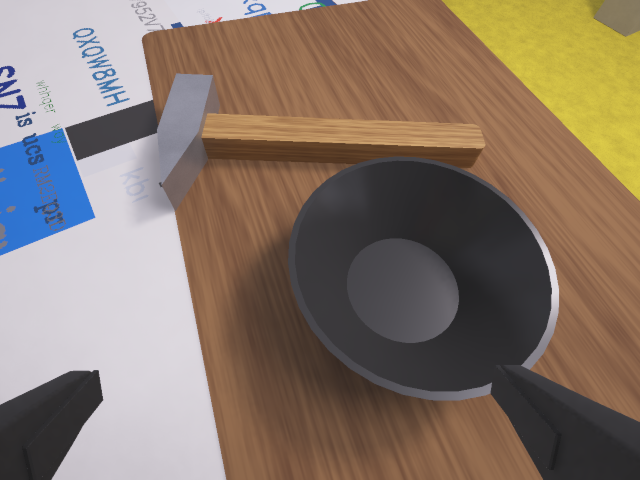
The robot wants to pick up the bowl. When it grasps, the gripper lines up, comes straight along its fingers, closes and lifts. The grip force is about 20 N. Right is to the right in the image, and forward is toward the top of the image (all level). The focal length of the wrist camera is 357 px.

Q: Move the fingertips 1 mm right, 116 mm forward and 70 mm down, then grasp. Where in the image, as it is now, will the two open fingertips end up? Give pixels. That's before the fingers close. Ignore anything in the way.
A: [231, 178] and [385, 180]

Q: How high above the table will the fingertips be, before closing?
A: 55 mm

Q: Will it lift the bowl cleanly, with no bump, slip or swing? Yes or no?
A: No

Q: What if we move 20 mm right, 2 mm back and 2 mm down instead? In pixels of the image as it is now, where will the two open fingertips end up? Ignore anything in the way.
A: [197, 396] and [573, 390]

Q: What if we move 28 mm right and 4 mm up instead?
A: [233, 382] and [627, 376]
